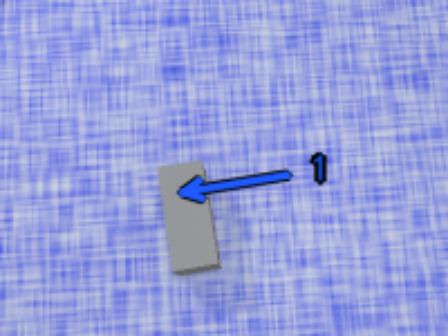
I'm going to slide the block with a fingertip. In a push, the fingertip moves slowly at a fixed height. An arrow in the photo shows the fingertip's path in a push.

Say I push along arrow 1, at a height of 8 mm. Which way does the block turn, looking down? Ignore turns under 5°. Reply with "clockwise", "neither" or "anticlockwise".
anticlockwise
